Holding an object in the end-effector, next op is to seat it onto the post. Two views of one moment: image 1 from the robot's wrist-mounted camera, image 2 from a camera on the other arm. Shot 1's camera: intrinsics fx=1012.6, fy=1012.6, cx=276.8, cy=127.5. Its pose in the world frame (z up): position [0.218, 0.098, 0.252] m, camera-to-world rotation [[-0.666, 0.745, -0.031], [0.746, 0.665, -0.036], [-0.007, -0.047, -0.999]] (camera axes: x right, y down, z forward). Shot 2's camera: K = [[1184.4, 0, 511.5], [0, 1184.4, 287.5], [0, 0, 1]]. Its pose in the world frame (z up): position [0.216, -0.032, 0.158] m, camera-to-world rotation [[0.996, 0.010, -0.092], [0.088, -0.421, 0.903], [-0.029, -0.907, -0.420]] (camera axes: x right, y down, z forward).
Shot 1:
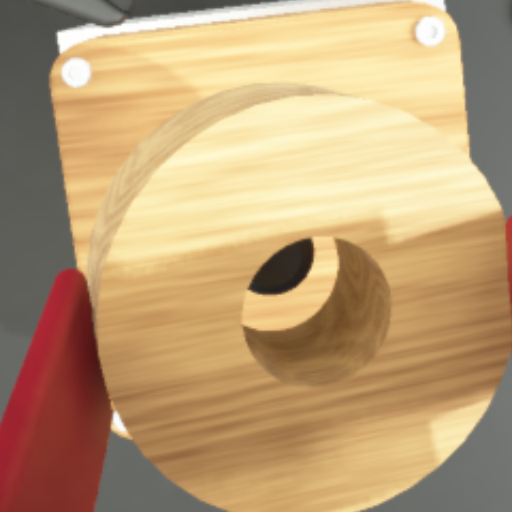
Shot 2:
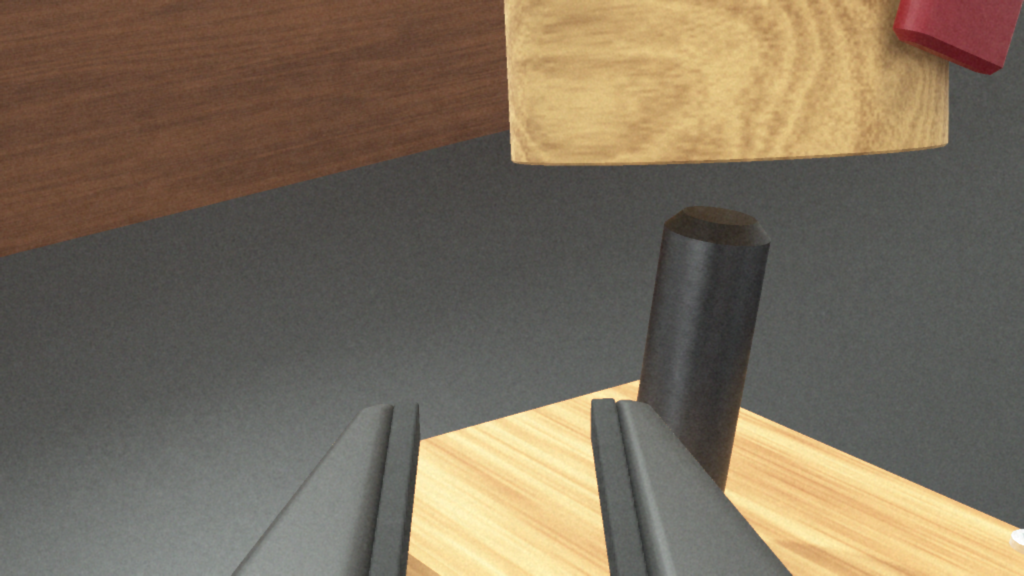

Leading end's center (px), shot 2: (722, 152)
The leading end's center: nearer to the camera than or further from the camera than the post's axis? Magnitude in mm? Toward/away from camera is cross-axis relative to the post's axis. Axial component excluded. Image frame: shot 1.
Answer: 1 mm nearer
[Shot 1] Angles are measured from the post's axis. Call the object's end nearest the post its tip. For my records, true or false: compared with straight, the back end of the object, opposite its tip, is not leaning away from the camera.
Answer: True
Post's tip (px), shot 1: (270, 256)
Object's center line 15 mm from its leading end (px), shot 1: (303, 296)
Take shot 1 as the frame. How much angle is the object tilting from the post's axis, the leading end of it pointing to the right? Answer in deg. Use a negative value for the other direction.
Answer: -13
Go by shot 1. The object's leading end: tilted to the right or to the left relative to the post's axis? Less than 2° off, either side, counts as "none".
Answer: Left
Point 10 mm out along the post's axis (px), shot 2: (733, 134)
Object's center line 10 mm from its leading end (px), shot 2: (721, 67)
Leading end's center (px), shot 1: (274, 266)
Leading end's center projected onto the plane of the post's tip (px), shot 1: (274, 251)
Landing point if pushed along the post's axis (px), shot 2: (712, 214)
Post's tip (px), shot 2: (719, 215)
